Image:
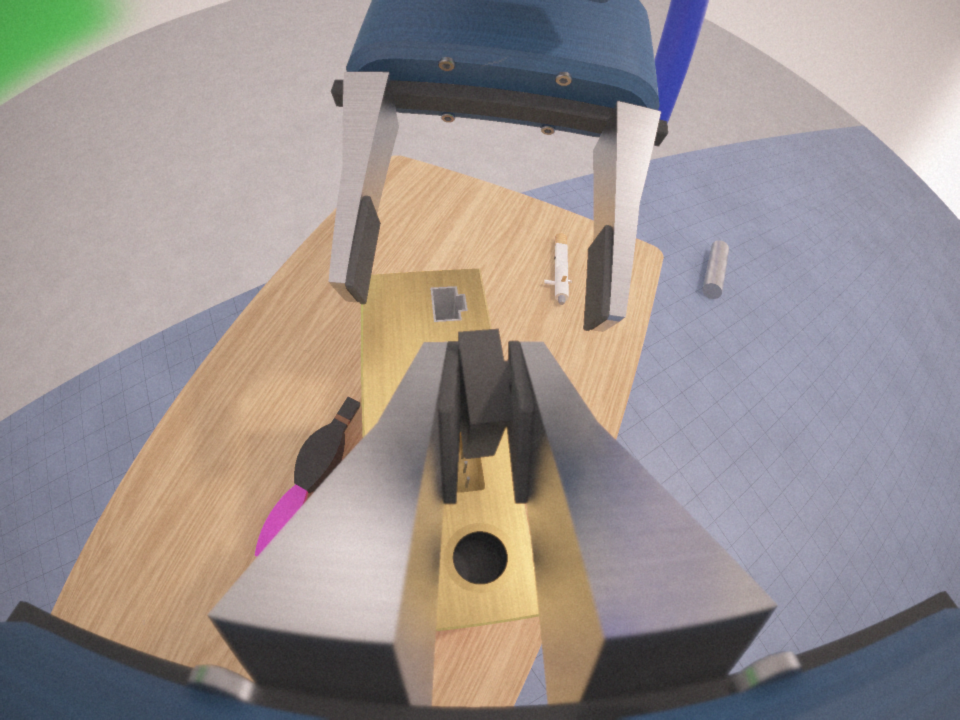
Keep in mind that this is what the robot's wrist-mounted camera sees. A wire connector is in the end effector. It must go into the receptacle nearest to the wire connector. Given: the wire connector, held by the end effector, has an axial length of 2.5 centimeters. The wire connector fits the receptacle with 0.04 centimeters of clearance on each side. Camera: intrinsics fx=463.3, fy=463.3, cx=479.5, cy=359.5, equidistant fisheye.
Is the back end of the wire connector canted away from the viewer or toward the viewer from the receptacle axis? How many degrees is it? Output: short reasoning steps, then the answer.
If it were straight, the wire connector would be seen about 24° from end-on
It's seen about 20° from end-on
Its back end leans 24 - 20 = 4° toward the viewer, so its tip points away from the viewer
Answer: 4 degrees toward
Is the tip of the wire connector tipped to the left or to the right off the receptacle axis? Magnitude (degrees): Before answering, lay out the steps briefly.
Tip at (475, 423)
20 mm back along its center line: (483, 385)
If it were straight, that would be at (484, 378)
The difference has a component of 0.0 px to the right
At about 5.67 px/mm, that's 0.0 / 5.67 = 0.0 mm
Its back end leans asin(0.0 / 20) = 0° that way
Answer: 0 degrees
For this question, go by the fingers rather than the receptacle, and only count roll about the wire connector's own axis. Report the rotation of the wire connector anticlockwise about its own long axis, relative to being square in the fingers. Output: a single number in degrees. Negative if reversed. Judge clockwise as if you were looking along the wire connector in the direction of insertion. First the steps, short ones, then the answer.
Across its tip, its midline runs from (459, 424) to (490, 421)
Square in the fingers, that would run from (459, 423) to (490, 423)
So it's rolled about 8° anticlockwise
Answer: +8
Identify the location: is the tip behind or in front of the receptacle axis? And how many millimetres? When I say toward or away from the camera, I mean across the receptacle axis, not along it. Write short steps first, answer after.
Tip at (475, 423), receptacle at (466, 460)
Gap along the axis ≈ 19.5 mm
Pushed straight in, it lands at (468, 453)
Its miss has a component of 7.1 px away from the viewer
Scale that way ≈ 3.71 px/mm
Offset = 7.1 / 3.71 = 1.9 mm
Answer: 1.9 mm behind
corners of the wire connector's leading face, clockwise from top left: (455, 391), (485, 389), (495, 456), (464, 459)
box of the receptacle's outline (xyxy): [448, 429, 485, 493]
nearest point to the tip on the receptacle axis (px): (472, 431)
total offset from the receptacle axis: 1.9 mm
